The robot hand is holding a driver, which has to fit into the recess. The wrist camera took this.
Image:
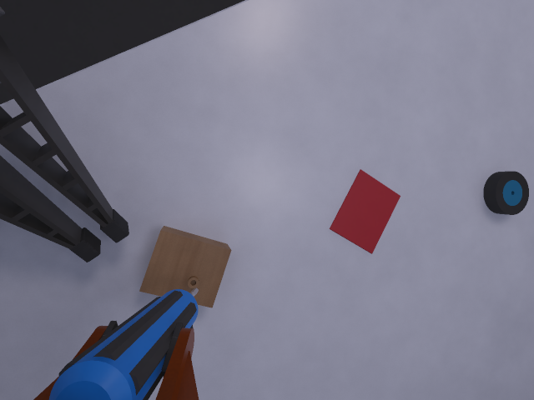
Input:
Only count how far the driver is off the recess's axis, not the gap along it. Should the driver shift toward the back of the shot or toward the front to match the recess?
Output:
Toward the back
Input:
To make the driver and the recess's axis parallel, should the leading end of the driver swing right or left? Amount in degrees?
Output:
Left, 14°
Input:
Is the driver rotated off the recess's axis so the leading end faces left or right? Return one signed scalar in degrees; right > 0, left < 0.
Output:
14
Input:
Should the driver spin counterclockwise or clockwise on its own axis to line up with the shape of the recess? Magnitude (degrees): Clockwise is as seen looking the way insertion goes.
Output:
Can't tell exactly from this view: probably between 46° clockwise and 5° counterclockwise. A closer look or another angle would help.
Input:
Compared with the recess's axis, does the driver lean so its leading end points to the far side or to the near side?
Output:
Far side
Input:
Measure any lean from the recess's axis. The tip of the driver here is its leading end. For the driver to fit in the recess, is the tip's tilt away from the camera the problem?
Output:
Yes
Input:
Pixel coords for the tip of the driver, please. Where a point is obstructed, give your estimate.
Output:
(195, 290)
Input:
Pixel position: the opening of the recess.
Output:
(193, 283)
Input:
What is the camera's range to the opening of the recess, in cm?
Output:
21.6 cm
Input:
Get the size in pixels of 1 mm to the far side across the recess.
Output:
1.4
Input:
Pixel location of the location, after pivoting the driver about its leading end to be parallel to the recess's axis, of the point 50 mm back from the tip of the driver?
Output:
(197, 329)
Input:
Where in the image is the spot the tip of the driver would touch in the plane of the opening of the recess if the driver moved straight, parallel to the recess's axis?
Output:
(195, 277)
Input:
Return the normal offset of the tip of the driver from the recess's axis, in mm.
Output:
3.7 mm
